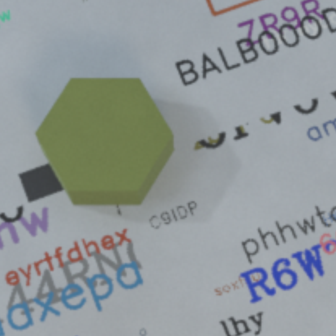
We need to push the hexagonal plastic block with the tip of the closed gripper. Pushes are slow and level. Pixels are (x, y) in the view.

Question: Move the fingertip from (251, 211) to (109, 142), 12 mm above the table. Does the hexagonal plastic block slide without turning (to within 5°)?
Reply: Yes.
